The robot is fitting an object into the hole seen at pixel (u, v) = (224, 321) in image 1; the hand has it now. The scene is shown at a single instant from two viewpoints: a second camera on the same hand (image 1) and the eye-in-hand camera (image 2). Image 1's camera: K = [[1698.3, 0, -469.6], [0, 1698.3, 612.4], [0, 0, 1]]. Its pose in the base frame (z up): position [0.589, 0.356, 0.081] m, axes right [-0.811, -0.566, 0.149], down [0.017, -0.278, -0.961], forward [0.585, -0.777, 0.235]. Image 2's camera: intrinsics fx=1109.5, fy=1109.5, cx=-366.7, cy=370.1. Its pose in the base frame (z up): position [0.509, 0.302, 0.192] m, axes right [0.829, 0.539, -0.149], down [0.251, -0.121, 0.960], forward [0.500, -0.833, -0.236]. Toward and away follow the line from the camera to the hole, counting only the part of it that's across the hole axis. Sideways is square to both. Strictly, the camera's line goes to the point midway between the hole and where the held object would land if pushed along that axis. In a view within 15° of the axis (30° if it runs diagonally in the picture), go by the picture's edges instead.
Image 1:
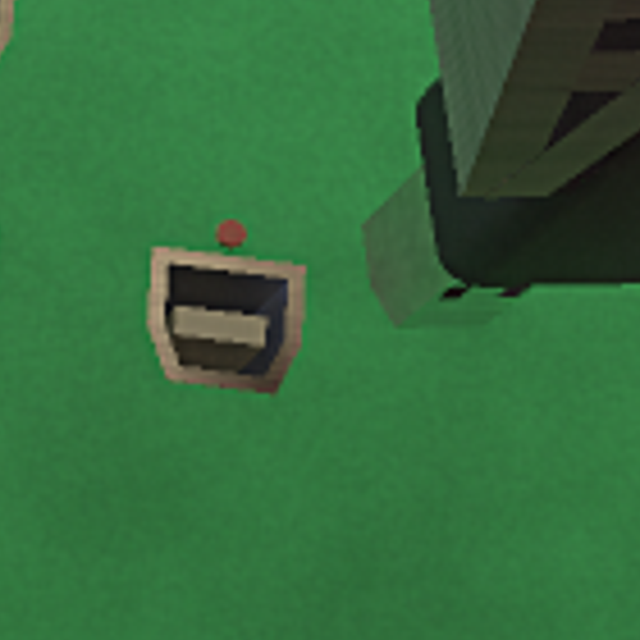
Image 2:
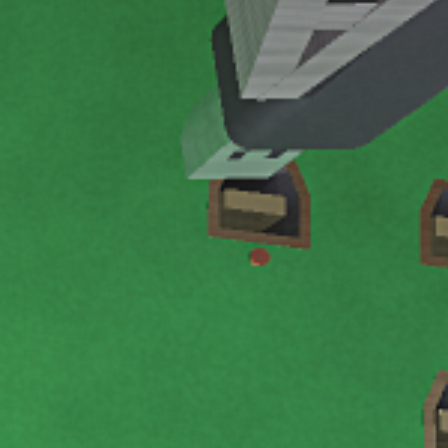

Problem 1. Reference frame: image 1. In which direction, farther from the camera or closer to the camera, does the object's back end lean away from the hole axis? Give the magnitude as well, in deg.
0°

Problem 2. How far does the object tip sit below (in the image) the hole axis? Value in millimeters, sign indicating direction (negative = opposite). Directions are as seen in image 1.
7.2

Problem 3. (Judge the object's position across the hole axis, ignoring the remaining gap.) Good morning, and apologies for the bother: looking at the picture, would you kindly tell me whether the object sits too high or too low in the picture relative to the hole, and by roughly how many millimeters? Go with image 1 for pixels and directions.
Too low, by 7.2 mm

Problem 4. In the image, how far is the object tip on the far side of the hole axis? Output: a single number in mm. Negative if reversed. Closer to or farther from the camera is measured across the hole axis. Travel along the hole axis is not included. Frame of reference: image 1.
5.6

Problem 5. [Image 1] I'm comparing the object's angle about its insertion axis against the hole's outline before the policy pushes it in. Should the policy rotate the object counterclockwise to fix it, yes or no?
No.

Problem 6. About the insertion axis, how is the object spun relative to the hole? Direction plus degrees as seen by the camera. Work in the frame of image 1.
CCW 10°

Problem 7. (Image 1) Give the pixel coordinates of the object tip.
(429, 276)

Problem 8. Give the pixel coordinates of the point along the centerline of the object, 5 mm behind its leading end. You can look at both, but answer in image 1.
(469, 241)

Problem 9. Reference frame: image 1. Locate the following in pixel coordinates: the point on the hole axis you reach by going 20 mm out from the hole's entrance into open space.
(353, 184)

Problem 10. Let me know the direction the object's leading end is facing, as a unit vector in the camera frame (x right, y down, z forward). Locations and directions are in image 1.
[0.01, 0.24, 0.97]

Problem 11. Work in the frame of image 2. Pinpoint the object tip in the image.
(220, 145)

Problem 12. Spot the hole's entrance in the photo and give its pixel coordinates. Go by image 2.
(259, 199)

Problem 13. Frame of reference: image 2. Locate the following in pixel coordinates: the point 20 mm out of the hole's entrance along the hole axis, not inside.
(377, 112)

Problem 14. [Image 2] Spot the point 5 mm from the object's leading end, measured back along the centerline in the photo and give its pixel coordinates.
(247, 121)

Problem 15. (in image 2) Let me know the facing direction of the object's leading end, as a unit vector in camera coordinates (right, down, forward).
[0.02, 0.24, 0.97]

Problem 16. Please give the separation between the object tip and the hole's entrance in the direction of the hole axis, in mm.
10.3 mm

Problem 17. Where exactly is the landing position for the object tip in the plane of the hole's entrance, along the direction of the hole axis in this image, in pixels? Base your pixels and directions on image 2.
(173, 187)

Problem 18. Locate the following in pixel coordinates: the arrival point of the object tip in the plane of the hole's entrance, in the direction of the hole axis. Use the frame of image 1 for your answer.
(356, 339)

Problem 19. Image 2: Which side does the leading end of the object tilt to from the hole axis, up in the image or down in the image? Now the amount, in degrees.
0°
